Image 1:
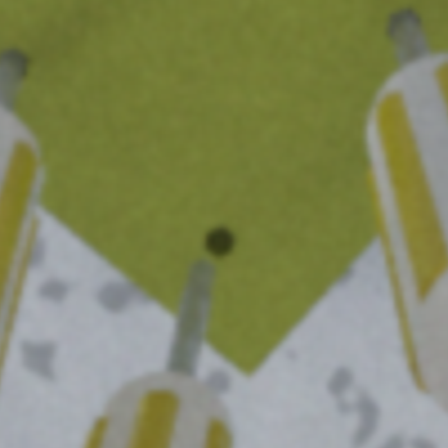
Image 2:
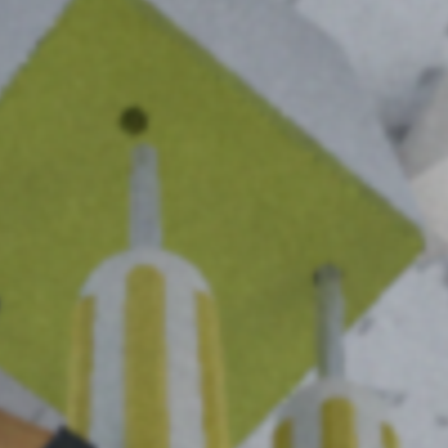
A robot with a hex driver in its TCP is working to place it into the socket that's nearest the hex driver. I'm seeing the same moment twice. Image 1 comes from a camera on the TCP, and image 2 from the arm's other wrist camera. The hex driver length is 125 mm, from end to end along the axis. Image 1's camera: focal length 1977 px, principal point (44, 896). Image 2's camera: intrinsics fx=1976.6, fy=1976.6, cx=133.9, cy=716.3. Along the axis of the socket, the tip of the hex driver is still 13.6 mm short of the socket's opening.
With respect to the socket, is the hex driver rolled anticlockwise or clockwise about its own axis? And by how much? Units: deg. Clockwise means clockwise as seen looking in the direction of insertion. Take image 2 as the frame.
Unclear from this view: probably between 26 degrees clockwise and 12 degrees anticlockwise. A closer look or another angle would help.
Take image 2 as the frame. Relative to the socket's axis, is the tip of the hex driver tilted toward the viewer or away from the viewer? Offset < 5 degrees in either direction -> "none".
none
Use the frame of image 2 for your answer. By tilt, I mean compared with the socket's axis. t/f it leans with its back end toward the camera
true
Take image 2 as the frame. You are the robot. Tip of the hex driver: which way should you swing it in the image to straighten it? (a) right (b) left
a
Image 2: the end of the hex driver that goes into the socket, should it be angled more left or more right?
right
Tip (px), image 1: (202, 271)
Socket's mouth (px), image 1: (220, 242)
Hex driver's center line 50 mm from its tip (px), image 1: (169, 419)
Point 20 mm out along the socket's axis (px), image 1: (220, 289)
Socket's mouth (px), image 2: (133, 121)
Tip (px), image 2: (144, 156)
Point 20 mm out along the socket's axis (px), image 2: (123, 169)
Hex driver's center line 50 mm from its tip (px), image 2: (145, 296)
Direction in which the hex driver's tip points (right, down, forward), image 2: [0.00, -0.56, 0.83]
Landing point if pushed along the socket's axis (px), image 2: (150, 123)
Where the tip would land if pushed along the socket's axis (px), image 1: (203, 239)
